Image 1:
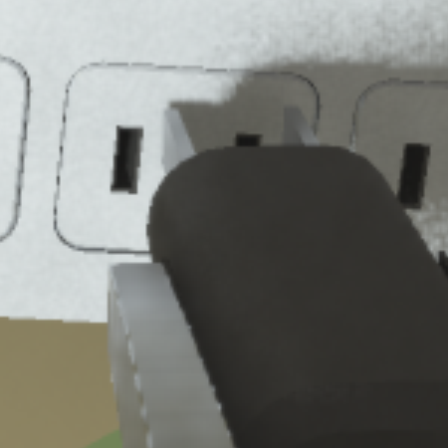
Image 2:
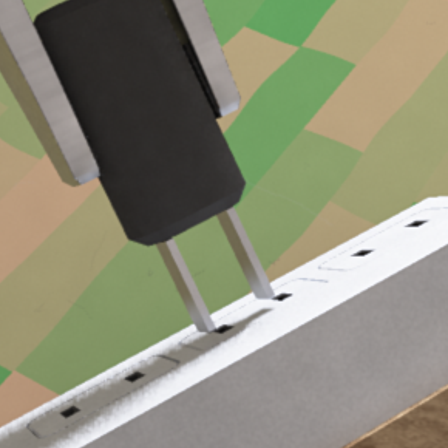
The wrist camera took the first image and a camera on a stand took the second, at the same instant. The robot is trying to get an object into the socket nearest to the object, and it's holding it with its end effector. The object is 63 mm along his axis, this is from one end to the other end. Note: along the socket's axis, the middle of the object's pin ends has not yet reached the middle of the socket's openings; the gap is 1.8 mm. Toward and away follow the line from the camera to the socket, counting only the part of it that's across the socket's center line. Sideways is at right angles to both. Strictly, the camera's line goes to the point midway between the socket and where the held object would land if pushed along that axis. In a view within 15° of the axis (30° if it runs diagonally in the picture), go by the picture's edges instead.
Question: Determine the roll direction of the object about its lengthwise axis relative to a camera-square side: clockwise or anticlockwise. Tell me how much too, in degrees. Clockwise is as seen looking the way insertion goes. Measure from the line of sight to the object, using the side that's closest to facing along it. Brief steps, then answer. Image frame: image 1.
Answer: Across its tip, its midline runs from (161, 135) to (296, 132)
Square to the camera, that would run from (167, 160) to (291, 106)
So it's rolled about 24° clockwise
=> 24° clockwise
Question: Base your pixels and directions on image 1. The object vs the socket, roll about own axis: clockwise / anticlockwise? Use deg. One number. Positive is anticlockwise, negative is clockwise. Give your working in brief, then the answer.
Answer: Across its tip, its midline runs from (161, 135) to (296, 132)
Matched to the socket, that would run from (162, 129) to (295, 137)
So it's rolled about 5° anticlockwise
=> 5
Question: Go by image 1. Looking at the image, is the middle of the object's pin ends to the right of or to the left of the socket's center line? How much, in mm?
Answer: 5.4 mm right
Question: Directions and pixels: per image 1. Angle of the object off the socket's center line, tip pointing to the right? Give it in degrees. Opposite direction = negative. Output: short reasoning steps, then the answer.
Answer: Tip at (229, 133)
50 mm back along its center line: (349, 397)
If it were straight, that would be at (350, 396)
The difference has a component of 1.8 px to the left
At about 12.88 px/mm, that's 1.8 / 12.88 = 0.1 mm
Its tail end leans asin(0.1 / 50) = 0° that way
=> 0
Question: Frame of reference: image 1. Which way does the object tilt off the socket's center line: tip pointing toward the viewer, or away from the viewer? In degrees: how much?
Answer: 0°
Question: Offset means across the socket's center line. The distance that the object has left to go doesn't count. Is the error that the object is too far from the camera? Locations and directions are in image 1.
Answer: No
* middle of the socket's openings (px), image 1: (186, 163)
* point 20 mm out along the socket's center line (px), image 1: (220, 252)
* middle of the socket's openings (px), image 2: (252, 312)
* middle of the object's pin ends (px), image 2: (237, 314)
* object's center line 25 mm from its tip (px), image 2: (178, 191)
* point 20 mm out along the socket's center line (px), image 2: (206, 216)
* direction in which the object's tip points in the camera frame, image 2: [0.41, 0.90, 0.12]
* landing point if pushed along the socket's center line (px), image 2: (241, 323)
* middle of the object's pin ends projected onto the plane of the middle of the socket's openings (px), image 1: (225, 126)
